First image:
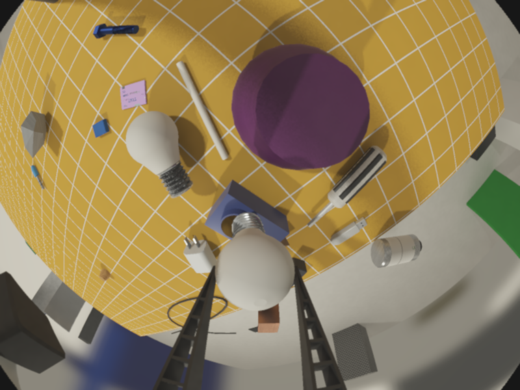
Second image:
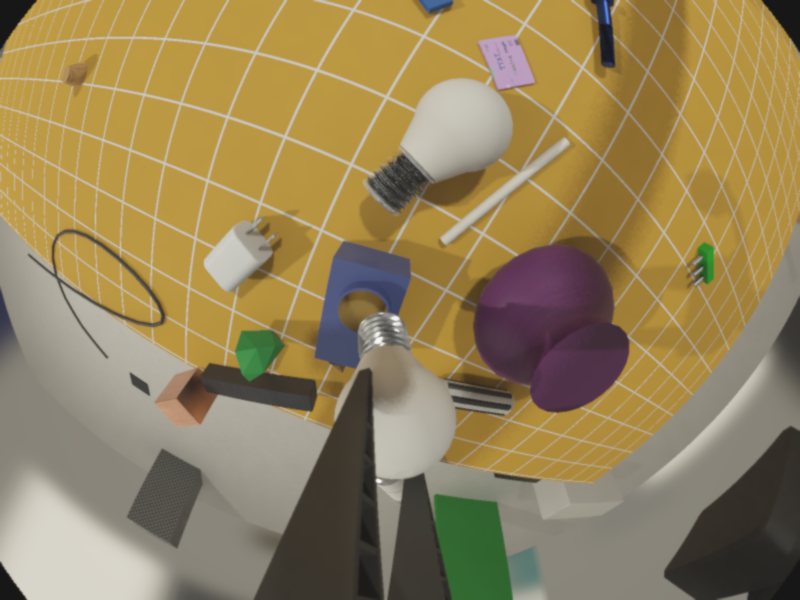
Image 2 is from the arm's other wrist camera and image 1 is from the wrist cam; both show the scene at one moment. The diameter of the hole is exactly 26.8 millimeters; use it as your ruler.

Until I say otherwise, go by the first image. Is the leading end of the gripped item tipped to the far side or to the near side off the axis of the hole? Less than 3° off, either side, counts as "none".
Far side
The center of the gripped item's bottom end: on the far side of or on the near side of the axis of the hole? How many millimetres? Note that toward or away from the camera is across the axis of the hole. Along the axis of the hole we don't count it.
8.7 mm to the near side
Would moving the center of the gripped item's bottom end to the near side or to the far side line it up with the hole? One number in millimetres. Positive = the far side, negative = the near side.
8.7
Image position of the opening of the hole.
[235, 227]
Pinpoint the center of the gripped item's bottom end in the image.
[247, 225]
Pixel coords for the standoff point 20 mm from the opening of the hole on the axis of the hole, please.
[232, 242]
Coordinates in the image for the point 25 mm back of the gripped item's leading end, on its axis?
[249, 242]
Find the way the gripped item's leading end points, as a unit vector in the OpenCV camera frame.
[-0.14, -0.39, 0.91]
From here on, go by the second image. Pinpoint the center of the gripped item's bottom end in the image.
[381, 330]
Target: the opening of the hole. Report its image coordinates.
[362, 312]
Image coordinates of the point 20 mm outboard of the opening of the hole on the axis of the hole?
[357, 334]
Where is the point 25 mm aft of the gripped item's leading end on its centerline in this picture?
[386, 364]
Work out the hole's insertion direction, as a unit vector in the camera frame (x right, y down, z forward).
[0.01, -0.49, 0.87]
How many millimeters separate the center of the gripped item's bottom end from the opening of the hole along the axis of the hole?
5.1 mm
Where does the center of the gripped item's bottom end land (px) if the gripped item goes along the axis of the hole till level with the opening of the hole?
[382, 325]
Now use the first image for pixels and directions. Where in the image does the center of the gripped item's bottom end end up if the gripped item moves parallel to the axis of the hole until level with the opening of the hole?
[247, 221]
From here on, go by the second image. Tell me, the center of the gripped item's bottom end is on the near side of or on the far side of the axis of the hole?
Far side
